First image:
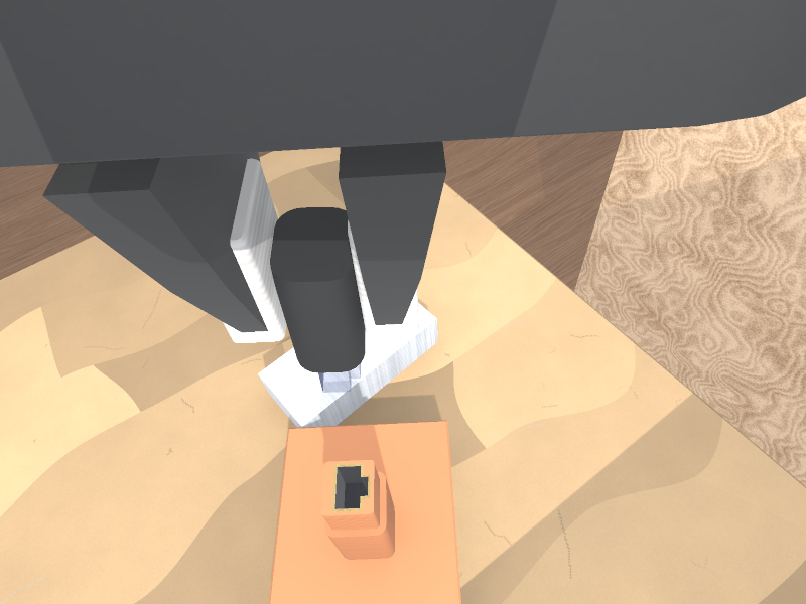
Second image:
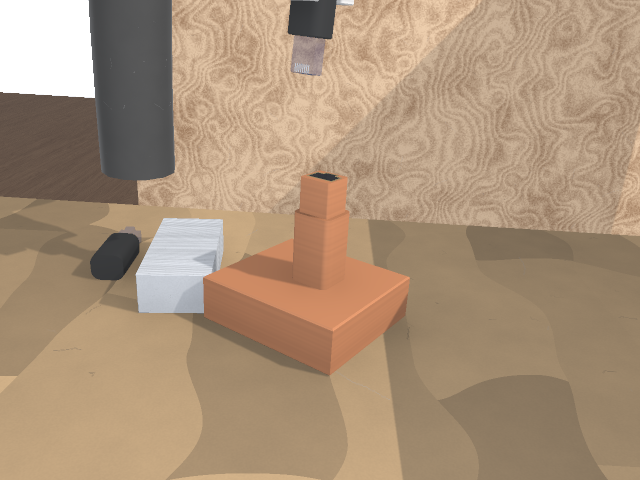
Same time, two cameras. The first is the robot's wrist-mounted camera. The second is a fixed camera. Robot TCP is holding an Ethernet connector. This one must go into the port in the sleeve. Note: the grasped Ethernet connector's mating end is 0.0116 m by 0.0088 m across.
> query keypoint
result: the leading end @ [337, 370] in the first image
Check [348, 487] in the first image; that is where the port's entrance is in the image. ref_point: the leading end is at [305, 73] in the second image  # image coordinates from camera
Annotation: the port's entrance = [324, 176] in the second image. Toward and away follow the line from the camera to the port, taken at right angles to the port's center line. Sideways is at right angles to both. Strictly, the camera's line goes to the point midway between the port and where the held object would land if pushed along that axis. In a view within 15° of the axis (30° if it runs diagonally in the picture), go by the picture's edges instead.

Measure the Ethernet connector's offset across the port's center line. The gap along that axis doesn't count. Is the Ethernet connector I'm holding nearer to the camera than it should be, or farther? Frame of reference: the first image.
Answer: It's farther than it should be.
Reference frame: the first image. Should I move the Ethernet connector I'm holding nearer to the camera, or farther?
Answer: I should move it nearer.
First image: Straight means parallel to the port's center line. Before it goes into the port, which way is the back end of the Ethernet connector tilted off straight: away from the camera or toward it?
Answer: The back end is tilted 3° toward the camera.
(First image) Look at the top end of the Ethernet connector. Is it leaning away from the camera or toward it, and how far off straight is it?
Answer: Toward the camera, 3 degrees
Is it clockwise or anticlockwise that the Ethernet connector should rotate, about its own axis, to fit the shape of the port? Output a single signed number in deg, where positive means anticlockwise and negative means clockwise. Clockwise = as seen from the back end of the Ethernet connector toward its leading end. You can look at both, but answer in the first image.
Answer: -1
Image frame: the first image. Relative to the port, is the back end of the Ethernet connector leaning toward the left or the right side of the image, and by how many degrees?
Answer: Toward the right side, 4 degrees
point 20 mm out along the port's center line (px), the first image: [336, 463]
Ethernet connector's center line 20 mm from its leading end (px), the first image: [329, 326]
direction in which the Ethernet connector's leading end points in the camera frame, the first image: [-0.01, 0.57, 0.82]
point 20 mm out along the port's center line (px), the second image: [327, 131]
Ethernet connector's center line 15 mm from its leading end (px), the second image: [309, 36]
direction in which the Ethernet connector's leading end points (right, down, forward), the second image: [-0.12, 0.94, 0.32]
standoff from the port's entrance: 41.6 mm
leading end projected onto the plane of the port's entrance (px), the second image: [301, 168]
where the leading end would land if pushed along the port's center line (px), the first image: [360, 437]
